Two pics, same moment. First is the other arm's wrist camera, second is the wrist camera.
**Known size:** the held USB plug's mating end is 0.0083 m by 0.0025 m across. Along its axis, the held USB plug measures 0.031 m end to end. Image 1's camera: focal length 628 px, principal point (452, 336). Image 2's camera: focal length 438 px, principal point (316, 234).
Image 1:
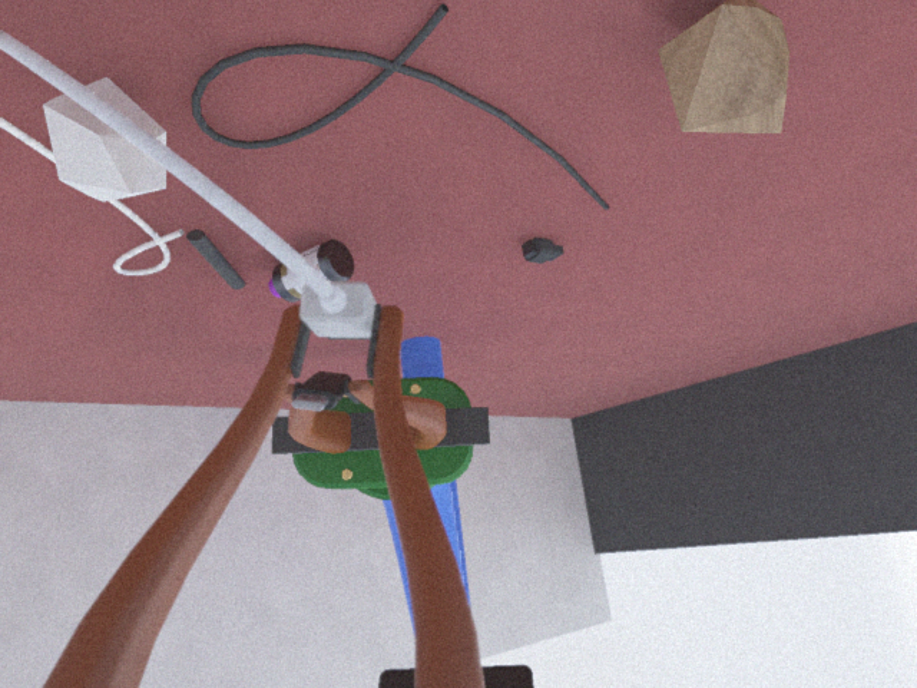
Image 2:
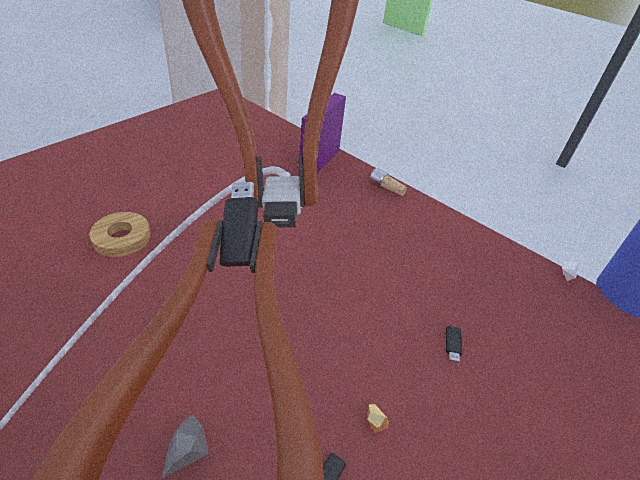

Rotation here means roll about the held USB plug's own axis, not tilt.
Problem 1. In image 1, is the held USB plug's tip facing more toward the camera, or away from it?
Toward
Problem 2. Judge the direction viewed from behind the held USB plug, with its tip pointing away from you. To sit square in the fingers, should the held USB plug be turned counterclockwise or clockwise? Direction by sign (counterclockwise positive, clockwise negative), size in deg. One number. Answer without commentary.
-9
